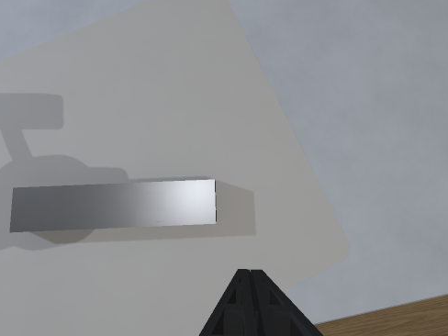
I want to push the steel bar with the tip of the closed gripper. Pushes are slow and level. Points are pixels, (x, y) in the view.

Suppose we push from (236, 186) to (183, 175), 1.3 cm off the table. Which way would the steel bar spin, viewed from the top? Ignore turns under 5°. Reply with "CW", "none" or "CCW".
CCW
